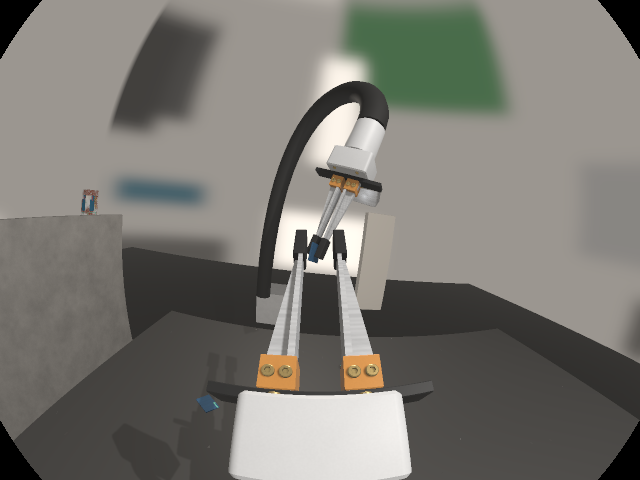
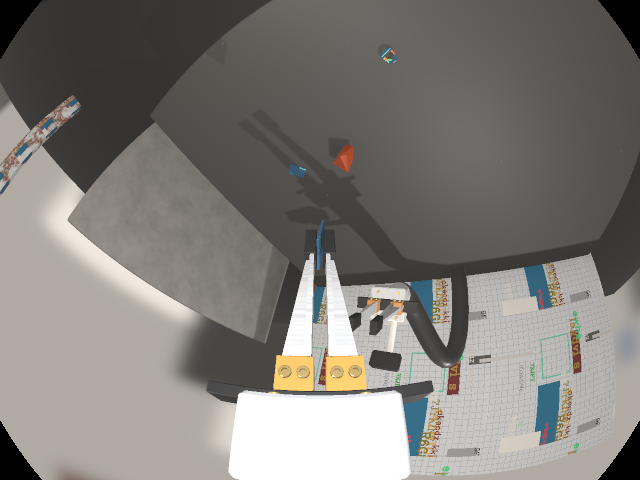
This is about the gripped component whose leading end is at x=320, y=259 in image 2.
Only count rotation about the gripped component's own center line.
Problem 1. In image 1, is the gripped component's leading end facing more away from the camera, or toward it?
toward
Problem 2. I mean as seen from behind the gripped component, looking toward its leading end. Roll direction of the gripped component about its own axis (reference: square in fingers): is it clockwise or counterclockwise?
clockwise
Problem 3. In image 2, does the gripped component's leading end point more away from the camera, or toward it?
away
